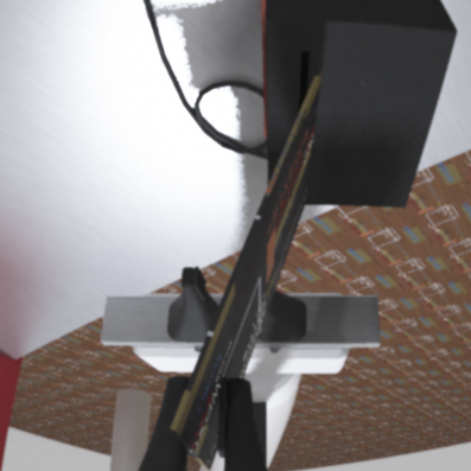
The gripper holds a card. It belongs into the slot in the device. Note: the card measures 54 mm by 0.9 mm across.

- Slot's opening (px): x=301, y=129
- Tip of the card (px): x=311, y=146
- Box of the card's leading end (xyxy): [302, 73, 321, 202]
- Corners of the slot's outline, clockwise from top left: x=301, y=51, x=309, y=51, x=301, y=191, x=295, y=191
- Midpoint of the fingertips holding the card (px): x=210, y=382
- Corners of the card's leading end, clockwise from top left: x=317, y=73, x=321, y=74, x=305, y=202, x=302, y=201
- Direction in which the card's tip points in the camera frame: [0.31, -0.86, 0.41]
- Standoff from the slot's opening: 10.2 mm
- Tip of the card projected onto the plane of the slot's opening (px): x=309, y=122
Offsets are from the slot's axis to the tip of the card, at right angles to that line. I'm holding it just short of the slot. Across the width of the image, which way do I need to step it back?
To the left.
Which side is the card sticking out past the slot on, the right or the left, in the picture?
right
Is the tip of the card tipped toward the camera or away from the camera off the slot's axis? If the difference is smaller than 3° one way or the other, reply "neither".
neither
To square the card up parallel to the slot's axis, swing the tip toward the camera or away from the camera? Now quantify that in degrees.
1° away
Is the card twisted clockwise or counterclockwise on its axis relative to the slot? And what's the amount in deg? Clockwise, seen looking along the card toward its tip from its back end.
2° clockwise
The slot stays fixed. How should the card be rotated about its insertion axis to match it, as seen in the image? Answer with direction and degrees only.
counterclockwise 2 degrees
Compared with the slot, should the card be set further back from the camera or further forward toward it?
Further back
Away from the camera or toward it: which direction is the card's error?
Toward the camera.
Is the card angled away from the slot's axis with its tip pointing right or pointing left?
Right
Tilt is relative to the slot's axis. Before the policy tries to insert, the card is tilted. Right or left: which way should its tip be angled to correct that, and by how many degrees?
Left, 17 degrees
